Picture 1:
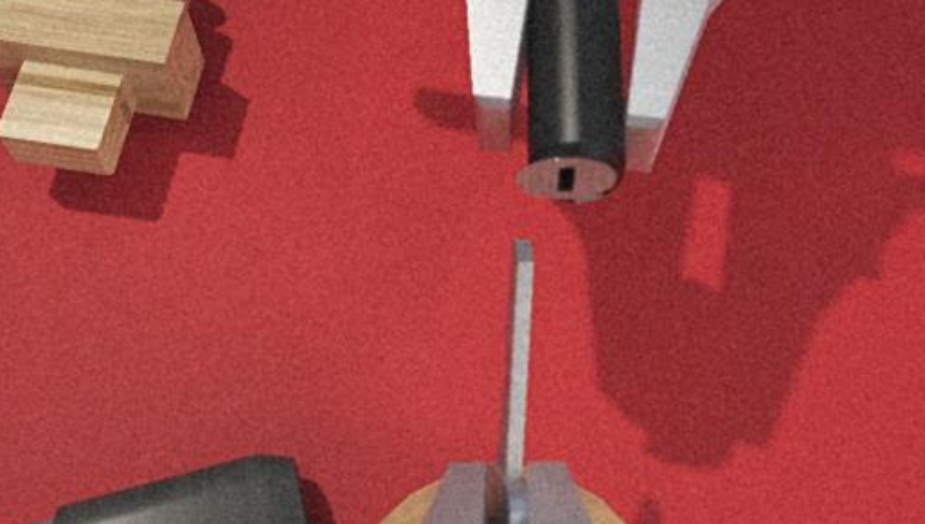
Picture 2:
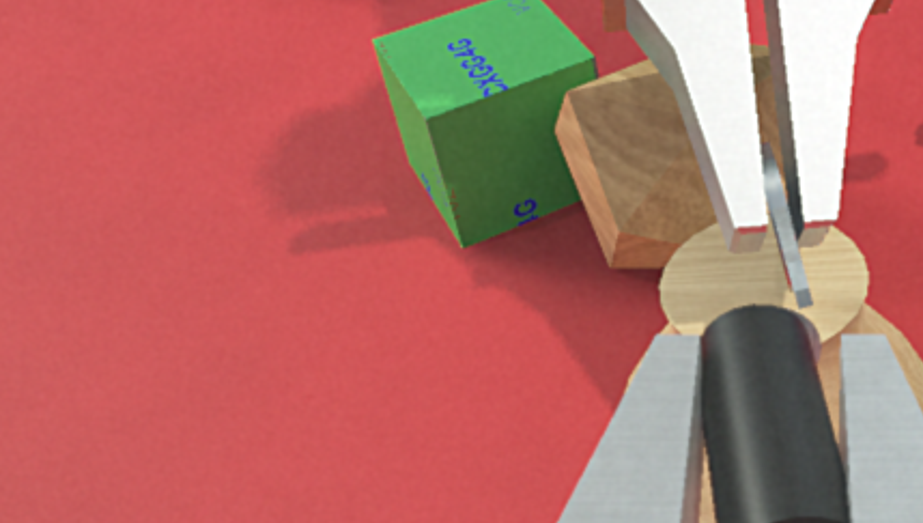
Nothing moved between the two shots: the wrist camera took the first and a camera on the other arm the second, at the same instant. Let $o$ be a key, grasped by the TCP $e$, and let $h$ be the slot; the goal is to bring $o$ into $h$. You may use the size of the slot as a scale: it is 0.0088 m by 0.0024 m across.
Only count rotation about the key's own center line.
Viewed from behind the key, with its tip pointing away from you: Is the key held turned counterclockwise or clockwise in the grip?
clockwise
